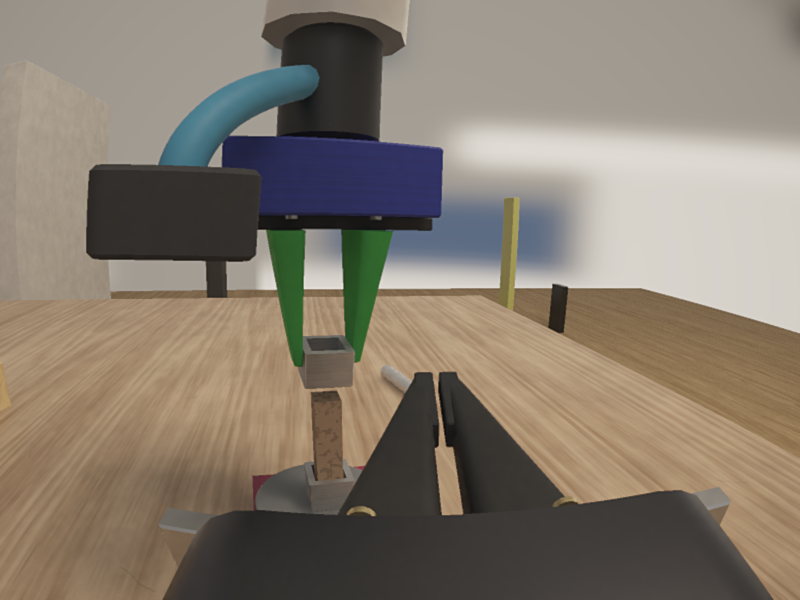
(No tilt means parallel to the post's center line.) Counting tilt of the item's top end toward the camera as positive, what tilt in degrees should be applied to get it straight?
-5°
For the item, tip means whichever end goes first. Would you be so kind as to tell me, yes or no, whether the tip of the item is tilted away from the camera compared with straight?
Yes
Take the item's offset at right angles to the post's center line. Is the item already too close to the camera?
No
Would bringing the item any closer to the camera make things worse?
No
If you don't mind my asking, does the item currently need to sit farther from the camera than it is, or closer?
closer
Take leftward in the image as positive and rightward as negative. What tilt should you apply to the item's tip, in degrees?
-3°
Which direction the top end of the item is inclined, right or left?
It is inclined to the right.
